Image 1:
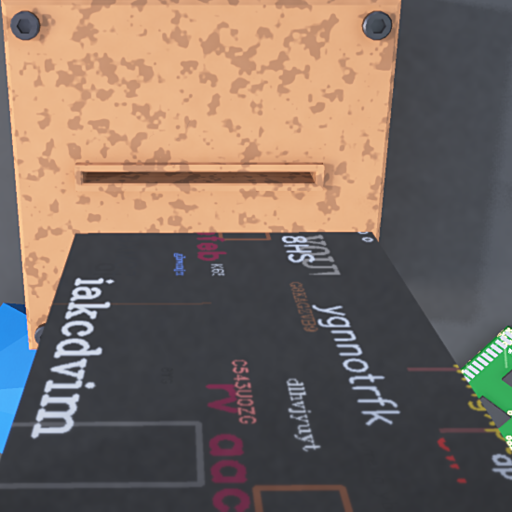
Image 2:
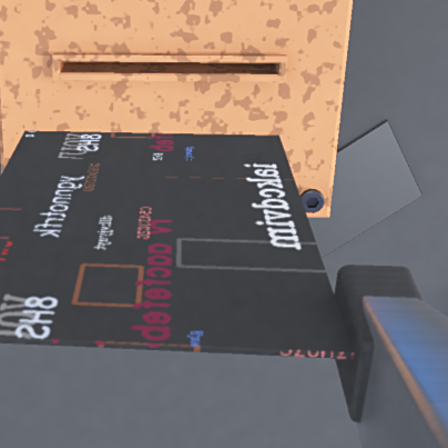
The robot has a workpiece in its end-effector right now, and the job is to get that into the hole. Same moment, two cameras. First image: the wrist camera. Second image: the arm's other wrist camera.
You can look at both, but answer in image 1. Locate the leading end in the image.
(223, 234)
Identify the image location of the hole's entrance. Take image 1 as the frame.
(199, 178)
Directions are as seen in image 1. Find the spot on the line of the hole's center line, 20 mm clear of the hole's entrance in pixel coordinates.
(200, 208)
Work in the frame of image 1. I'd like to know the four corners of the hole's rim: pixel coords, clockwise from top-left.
(82, 172), (316, 172), (315, 183), (82, 183)
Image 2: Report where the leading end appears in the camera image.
(150, 134)
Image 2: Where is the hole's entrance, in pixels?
(168, 68)
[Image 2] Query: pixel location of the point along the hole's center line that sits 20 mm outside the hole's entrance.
(168, 88)
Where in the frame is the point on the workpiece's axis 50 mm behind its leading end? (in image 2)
(140, 229)
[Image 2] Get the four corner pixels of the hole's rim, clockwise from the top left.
(59, 61), (279, 63), (279, 74), (59, 73)
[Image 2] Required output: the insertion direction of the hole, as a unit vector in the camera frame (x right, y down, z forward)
[0.10, -0.39, 0.91]
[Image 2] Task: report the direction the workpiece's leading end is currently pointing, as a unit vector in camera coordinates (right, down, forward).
[0.11, -0.39, 0.91]
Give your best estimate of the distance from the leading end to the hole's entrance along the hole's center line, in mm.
43.3 mm
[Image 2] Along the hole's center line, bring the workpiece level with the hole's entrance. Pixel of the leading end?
(153, 84)
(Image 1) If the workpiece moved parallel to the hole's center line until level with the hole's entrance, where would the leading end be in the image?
(214, 161)
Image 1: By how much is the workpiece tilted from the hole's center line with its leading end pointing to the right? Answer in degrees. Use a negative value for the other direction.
-1
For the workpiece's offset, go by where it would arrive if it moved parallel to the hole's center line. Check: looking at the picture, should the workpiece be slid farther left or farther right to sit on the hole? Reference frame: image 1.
Farther left
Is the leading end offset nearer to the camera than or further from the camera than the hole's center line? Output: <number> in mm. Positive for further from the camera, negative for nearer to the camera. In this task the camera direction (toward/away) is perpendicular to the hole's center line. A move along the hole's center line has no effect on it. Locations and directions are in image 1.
-3.8
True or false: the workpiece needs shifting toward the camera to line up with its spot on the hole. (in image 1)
False
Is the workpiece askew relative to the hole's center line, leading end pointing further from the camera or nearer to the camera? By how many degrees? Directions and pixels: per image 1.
0 degrees
